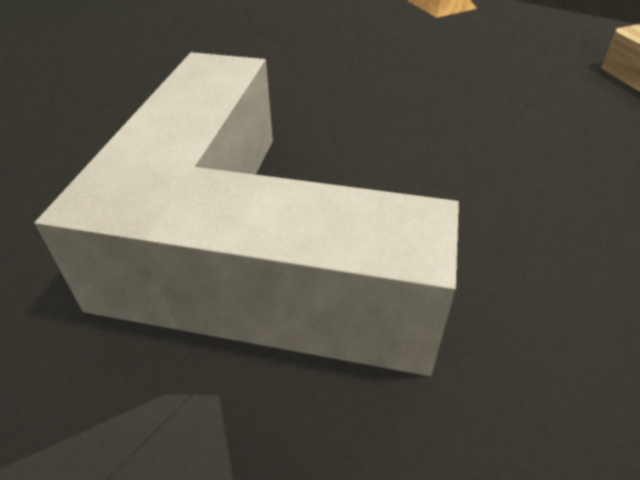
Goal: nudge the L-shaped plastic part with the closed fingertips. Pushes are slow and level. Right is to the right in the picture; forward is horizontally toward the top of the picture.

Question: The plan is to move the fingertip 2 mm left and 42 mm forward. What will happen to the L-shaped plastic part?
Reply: It slides along with almost no turn.

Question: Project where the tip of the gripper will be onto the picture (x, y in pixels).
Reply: (214, 259)

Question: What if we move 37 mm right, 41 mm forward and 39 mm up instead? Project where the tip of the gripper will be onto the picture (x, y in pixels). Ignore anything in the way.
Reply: (366, 132)

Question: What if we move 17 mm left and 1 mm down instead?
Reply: (114, 405)

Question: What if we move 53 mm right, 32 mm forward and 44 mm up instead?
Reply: (455, 136)

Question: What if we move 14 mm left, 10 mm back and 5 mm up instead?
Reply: (107, 441)

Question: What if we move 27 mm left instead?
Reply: (64, 406)

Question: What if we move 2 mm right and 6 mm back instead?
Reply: (197, 432)
